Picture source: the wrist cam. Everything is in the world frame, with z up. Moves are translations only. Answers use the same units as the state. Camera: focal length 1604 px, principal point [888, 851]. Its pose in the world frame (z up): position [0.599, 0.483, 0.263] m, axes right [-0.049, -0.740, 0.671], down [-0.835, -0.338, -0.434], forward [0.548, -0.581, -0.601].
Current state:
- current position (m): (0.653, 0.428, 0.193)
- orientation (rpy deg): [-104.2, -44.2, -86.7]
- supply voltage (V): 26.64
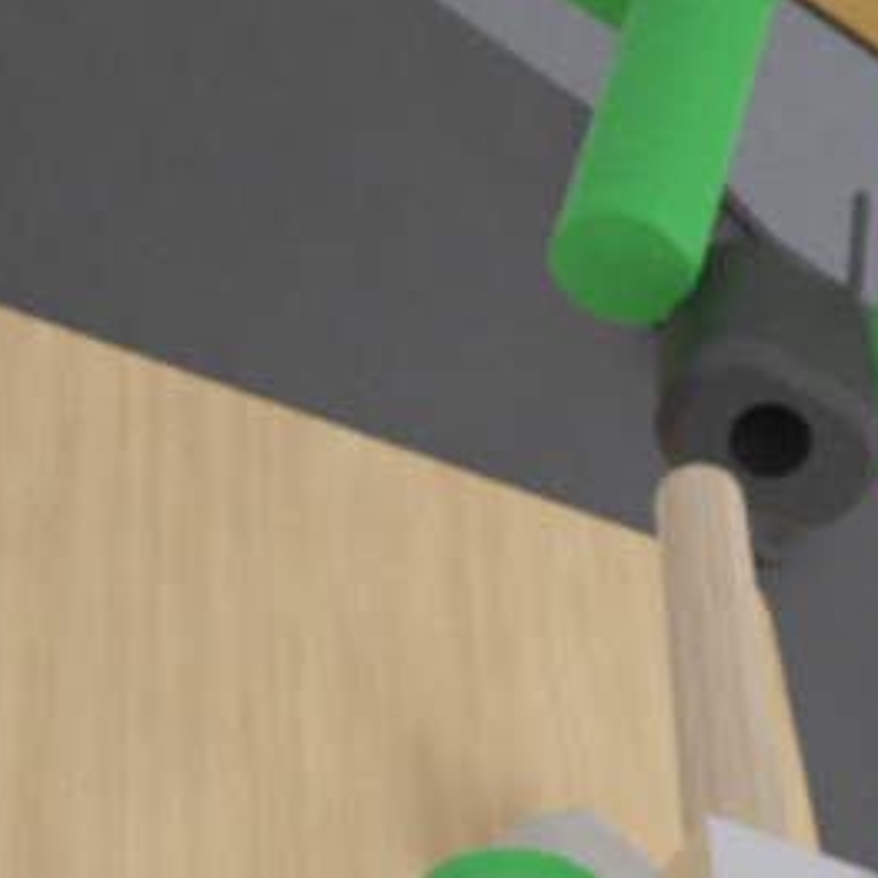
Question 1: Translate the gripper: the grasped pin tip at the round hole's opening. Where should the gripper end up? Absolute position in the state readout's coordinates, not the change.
(0.675, 0.415, 0.186)
